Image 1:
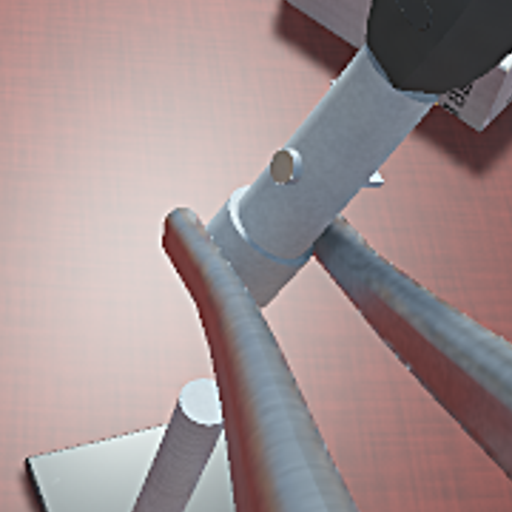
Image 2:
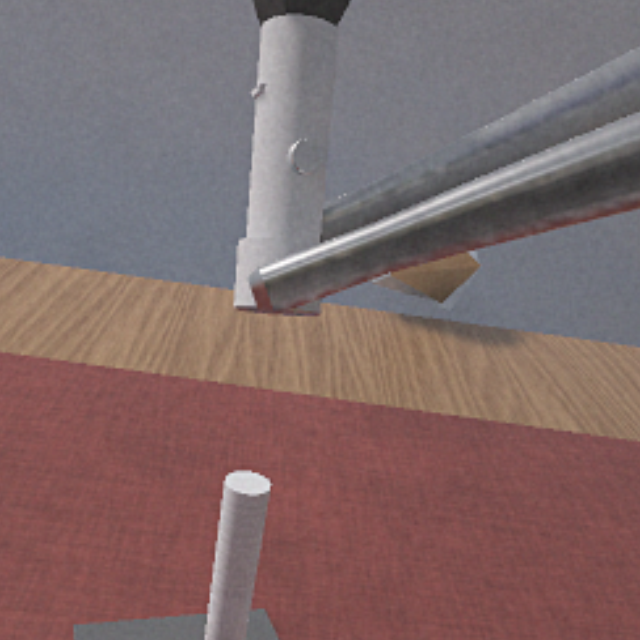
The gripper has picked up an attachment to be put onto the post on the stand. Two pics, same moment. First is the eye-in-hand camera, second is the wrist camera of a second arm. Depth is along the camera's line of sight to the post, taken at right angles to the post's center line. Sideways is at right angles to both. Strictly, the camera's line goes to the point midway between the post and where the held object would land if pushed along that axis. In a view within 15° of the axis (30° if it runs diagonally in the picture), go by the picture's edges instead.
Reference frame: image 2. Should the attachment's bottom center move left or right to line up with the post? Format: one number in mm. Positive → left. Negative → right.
+0.6
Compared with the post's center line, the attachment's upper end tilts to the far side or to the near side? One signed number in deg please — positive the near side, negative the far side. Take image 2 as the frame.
-20
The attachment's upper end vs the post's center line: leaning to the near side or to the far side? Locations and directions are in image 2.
far side
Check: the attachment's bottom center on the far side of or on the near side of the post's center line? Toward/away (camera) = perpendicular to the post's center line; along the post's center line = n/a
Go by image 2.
near side
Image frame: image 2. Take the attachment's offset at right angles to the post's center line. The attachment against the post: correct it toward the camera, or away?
away
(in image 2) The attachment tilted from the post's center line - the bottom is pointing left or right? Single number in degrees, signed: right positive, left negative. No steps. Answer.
+4
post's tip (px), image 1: (206, 401)
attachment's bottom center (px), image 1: (231, 271)
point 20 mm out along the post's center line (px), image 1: (239, 322)
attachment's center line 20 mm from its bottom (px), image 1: (320, 169)
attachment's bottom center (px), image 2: (277, 312)
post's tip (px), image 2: (247, 482)
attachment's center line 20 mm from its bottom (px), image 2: (289, 166)
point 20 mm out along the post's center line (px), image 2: (263, 375)
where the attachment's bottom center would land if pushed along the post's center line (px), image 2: (249, 494)
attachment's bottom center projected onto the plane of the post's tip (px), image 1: (179, 403)
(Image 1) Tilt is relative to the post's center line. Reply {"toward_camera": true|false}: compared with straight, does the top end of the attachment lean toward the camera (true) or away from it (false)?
{"toward_camera": false}
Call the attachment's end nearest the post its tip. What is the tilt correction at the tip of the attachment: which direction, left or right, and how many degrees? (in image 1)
Right, 17°
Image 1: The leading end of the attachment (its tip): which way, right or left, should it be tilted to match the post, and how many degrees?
Right, 17°
